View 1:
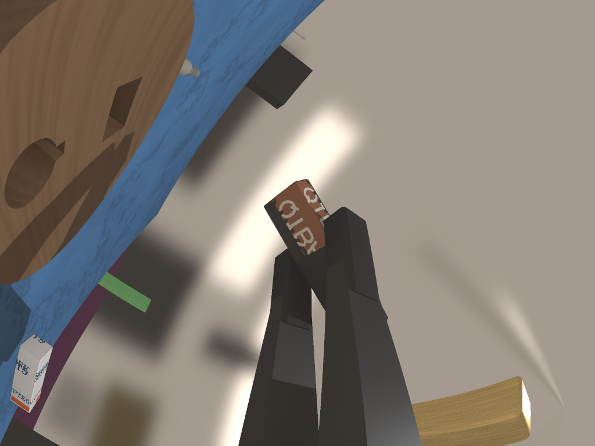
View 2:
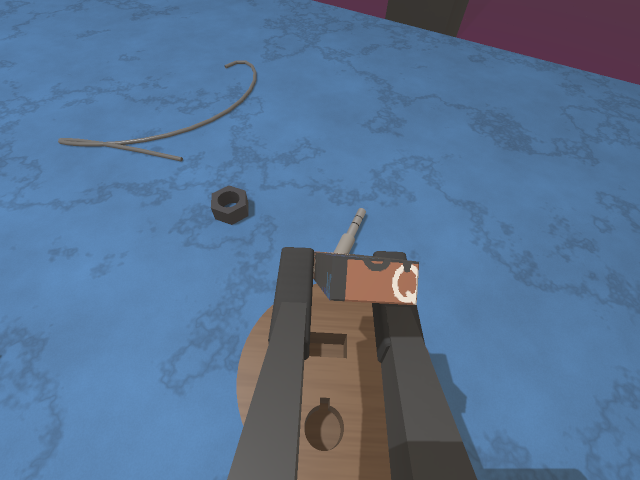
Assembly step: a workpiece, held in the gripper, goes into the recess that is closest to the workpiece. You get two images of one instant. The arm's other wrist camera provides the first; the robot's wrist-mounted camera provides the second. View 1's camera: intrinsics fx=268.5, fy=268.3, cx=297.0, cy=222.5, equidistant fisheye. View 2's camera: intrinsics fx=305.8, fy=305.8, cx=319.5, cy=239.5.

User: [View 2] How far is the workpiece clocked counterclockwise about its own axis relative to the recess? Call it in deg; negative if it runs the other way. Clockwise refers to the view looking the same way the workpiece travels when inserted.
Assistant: 1
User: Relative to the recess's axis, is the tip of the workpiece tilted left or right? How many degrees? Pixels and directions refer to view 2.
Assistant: left, 9°
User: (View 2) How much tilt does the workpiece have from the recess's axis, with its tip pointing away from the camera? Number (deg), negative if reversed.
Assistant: 33
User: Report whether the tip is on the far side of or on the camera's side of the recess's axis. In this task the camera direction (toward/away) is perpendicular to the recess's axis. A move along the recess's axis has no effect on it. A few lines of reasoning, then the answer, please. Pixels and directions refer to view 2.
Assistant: View 2: tip at (331, 263), recess at (327, 344)
View 1: tip at (285, 192), recess at (120, 109)
Let g be the gap along the axis, d the offset away from view 2's camera, and s the offset to the right in view 2
s ≈ -2.8 mm
In view 2 it looks 29.9 mm out along the axis: 0.28 g + 0.96 d + 0.03 s = 29.9
In view 1 it looks 61.5 mm out along the axis: 0.91 g + 0.34 d + 0.23 s = 61.5
Solving: g = 63.5 mm, d = 12.7 mm
So: far side
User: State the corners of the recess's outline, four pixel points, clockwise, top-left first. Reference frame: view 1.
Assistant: (117, 87), (142, 76), (124, 126), (102, 142)
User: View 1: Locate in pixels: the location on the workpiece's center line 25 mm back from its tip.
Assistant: (319, 251)
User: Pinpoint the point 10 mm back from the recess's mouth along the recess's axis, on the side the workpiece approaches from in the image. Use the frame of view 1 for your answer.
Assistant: (143, 124)
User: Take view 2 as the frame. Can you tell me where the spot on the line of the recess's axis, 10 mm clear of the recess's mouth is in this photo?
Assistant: (327, 338)
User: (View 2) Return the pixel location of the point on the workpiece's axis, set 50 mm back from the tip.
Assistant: (362, 275)
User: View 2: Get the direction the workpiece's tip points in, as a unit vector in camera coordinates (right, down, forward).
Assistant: [-0.10, 0.02, 0.99]
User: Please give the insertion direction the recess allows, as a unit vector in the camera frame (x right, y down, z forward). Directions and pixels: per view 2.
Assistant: [-0.03, 0.57, 0.82]
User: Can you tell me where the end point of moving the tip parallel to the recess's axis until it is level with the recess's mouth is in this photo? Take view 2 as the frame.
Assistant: (325, 321)
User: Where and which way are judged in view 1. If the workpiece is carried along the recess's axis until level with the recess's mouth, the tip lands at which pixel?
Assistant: (144, 93)
